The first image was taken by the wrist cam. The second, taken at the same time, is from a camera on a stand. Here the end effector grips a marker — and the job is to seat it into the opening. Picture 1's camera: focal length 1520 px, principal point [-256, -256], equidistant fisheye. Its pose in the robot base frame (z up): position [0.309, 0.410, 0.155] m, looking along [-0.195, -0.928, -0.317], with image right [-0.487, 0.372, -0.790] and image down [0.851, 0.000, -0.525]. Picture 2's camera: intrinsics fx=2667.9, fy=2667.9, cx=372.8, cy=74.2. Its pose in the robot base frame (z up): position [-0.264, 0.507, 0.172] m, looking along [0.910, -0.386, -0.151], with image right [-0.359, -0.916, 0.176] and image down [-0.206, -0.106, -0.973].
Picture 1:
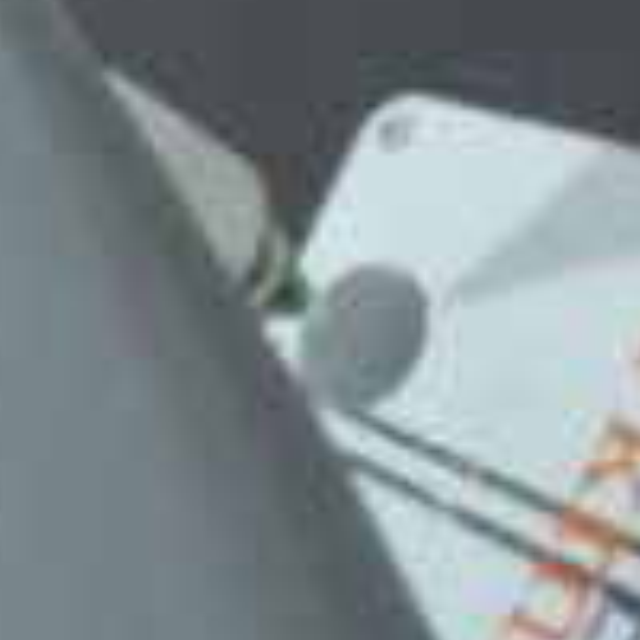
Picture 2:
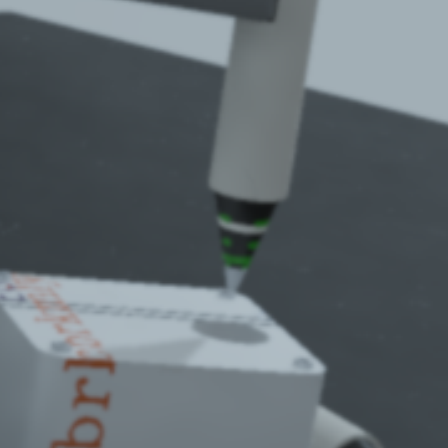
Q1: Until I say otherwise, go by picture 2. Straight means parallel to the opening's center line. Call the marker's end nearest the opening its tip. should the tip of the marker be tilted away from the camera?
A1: no

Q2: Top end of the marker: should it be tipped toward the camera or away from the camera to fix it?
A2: away

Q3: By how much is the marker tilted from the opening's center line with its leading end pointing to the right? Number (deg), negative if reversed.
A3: 1

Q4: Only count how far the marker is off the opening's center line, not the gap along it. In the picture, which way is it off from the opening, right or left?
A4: left

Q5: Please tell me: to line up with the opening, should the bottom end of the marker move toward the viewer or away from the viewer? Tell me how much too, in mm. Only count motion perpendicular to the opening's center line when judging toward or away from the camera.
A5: Away, 0.4 mm
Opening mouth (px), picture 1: [361, 337]
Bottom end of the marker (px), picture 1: [321, 315]
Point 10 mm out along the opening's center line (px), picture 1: [312, 311]
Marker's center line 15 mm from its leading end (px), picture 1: [245, 269]
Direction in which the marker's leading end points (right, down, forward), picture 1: [0.76, 0.55, 0.34]
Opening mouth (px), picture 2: [230, 331]
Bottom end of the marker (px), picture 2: [231, 291]
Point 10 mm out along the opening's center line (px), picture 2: [237, 290]
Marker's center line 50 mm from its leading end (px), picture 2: [264, 83]
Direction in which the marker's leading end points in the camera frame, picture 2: [-0.16, 0.97, 0.19]
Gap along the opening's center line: 9.8 mm
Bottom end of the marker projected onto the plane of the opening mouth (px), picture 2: [224, 331]
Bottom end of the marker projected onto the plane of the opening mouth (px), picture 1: [368, 341]
